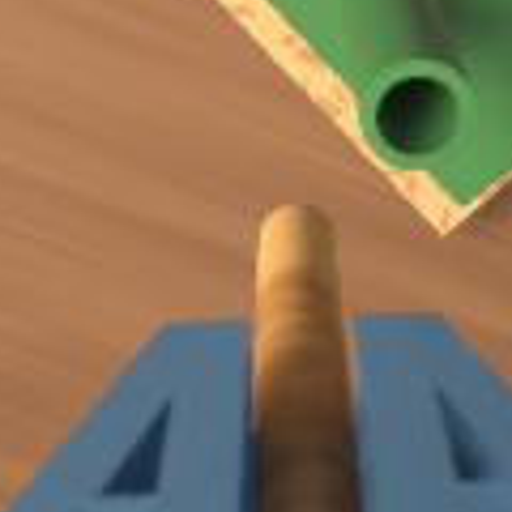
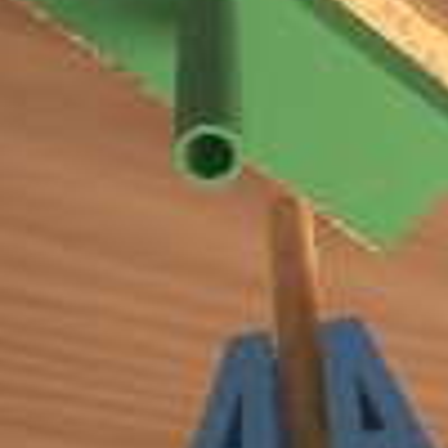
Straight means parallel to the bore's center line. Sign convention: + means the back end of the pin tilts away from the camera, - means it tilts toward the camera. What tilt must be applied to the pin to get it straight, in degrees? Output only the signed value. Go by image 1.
+2

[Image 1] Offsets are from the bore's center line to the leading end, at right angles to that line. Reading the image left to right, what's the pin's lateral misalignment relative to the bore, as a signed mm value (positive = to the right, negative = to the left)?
-10.1 mm

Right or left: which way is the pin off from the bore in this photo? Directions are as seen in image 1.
It's off to the left.

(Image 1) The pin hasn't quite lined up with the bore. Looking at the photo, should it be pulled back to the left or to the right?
It should be pulled back to the right.
